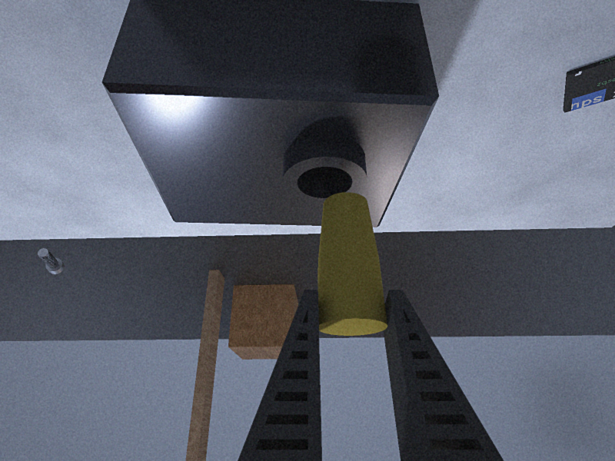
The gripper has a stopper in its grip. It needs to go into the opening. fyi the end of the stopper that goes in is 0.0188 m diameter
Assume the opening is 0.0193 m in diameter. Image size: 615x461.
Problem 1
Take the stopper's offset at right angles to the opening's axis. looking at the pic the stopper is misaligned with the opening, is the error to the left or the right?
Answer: to the right

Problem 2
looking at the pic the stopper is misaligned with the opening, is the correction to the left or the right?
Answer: to the left

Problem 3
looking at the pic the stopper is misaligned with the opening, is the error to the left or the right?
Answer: to the right

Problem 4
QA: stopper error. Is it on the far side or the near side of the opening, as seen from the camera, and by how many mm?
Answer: Near side, 1.0 mm

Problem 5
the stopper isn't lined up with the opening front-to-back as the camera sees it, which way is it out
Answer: forward, toward the camera
